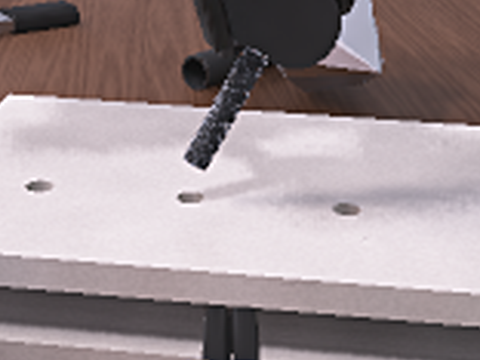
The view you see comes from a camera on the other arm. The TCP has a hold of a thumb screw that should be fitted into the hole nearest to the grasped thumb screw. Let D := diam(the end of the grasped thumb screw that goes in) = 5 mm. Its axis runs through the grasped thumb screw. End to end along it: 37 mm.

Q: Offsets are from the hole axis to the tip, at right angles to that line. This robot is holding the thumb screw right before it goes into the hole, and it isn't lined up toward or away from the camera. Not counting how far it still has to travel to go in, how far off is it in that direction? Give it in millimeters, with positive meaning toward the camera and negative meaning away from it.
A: +2.3 mm

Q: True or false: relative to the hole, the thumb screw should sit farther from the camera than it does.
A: True

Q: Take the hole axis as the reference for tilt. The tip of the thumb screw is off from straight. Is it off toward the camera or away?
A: toward

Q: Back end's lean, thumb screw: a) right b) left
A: a
